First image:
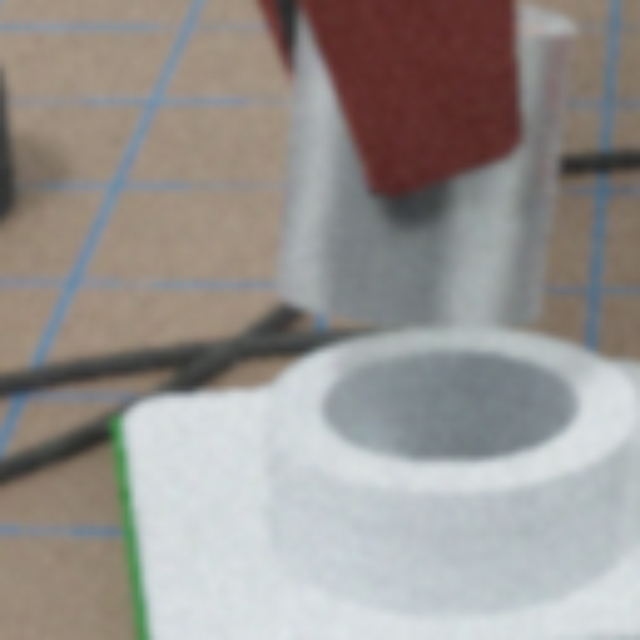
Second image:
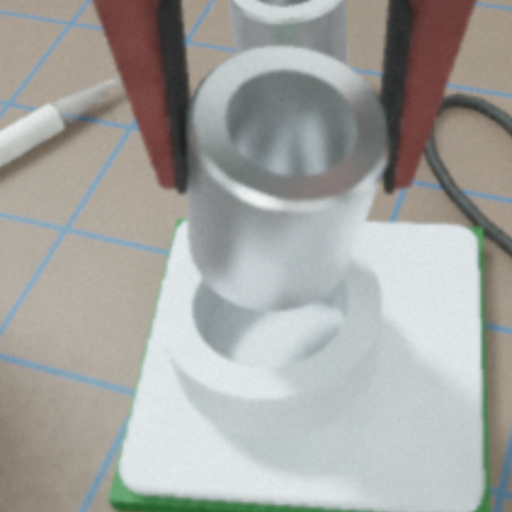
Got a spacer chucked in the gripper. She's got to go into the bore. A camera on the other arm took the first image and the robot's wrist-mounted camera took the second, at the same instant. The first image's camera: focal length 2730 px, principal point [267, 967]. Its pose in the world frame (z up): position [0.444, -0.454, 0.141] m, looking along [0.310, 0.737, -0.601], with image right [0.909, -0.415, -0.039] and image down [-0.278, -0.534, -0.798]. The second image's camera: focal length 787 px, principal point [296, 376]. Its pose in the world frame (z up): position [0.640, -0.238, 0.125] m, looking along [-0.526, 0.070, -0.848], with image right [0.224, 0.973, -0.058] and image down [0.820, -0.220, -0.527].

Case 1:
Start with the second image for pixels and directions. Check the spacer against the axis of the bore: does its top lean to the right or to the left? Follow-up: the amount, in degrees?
Right, 10°
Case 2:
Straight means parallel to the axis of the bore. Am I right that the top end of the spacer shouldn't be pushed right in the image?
Yes
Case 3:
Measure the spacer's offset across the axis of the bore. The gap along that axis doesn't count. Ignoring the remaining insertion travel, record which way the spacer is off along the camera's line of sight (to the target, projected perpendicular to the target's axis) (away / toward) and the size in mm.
Away, 4 mm
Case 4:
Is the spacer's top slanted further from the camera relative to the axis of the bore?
No
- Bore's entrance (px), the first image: [449, 405]
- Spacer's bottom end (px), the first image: [407, 302]
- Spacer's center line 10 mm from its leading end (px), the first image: [418, 197]
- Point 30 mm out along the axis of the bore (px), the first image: [450, 109]
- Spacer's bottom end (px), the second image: [270, 238]
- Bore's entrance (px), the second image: [269, 302]
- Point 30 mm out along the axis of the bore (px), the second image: [250, 166]
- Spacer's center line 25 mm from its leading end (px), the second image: [289, 133]
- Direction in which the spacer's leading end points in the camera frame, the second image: [-0.13, 0.38, 0.92]
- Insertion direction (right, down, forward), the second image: [0.06, 0.53, 0.85]
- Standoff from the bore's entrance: 11 mm
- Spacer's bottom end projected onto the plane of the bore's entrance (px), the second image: [275, 282]
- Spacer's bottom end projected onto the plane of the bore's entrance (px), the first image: [408, 406]
